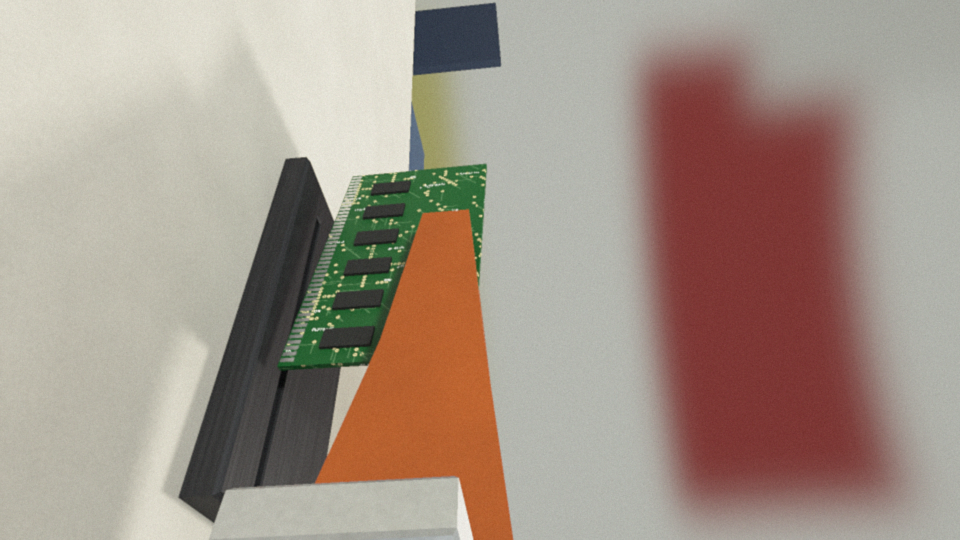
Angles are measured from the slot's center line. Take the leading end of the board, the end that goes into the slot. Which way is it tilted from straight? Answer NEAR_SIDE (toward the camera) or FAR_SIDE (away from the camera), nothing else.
FAR_SIDE

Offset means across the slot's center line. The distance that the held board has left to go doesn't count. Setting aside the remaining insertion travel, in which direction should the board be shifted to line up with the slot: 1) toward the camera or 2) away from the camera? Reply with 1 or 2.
1

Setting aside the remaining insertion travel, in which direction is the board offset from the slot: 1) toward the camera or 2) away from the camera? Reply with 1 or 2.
2

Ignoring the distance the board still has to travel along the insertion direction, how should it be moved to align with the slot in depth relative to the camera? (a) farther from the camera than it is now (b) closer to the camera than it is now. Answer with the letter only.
b

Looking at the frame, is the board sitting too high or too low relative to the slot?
Too high

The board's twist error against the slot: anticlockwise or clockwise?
The twist error is clockwise.

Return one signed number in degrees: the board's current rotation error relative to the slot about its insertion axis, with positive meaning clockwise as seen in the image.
8
